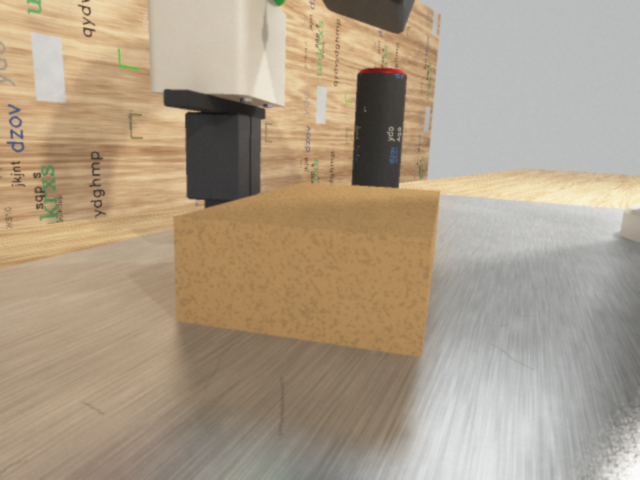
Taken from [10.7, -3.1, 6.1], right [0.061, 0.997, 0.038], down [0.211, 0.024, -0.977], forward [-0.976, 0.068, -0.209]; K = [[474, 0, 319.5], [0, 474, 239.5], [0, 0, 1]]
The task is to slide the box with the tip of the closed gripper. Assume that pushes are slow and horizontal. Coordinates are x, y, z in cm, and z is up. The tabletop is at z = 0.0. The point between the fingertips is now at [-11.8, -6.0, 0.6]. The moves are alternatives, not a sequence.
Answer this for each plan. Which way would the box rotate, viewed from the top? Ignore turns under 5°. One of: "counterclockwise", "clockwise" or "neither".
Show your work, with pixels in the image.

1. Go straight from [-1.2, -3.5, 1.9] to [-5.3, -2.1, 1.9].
Center of mass: [341, 239]
Path: [270, 296] to [314, 259]
The line of the push goes through the center of mass.
That leaves almost no lever to turn it.
Answer: neither

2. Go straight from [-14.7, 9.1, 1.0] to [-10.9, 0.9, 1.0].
Center of mass: [341, 239]
Path: [504, 237] to [372, 249]
Looking along the push, its line passes 0.4 cm right of the center of mass.
The fingertip meets that side 43° from head-on, so it slides along it, and the force ends up right of the center of mass.
That turns it counterclockwise.
Answer: counterclockwise

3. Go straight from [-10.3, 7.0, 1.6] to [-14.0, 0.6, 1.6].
Center of mass: [341, 239]
Path: [504, 243] to [357, 225]
Looking along the push, its line passes 4.4 cm right of the center of mass.
Pushing on the right turns it counterclockwise.
Answer: counterclockwise

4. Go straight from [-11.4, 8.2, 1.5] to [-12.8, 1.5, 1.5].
Center of mass: [341, 239]
Path: [518, 240] to [377, 231]
Looking along the push, its line passes 3.5 cm right of the center of mass.
Pushing on the right turns it counterclockwise.
Answer: counterclockwise

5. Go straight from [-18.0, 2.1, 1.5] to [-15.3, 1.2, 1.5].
Center of mass: [341, 239]
Path: [371, 215] to [363, 222]
The line of the push goes through the center of mass.
That leaves almost no lever to turn it.
Answer: neither
